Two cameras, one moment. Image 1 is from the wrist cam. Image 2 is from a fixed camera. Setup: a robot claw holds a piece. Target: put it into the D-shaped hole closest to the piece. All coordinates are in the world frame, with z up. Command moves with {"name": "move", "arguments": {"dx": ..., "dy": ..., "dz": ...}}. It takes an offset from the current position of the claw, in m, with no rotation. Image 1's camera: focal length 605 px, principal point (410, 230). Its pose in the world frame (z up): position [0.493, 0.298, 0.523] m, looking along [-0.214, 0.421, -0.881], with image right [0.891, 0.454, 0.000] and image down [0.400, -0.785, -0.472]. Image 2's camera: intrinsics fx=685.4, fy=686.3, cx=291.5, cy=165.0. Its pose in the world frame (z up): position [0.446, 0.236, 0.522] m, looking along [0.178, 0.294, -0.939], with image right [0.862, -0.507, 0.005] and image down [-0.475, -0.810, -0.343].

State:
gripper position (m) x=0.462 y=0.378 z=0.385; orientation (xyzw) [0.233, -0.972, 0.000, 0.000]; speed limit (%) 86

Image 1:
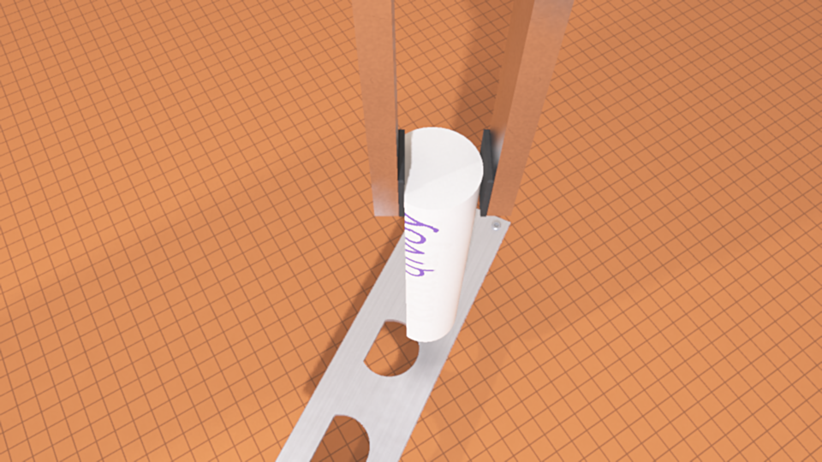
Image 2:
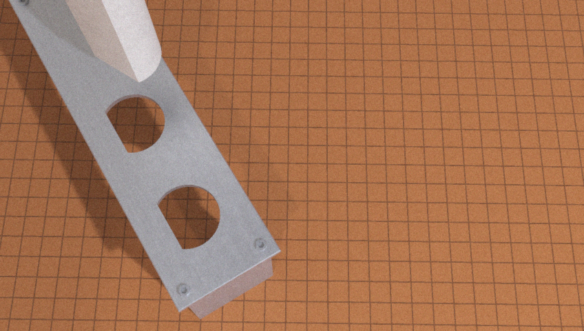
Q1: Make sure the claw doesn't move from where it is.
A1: {"name": "move", "arguments": {"dx": 0.000, "dy": 0.000, "dz": 0.000}}

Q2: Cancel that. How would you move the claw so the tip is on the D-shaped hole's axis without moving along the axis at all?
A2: {"name": "move", "arguments": {"dx": -0.011, "dy": -0.012, "dz": 0.000}}

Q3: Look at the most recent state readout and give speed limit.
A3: 86%
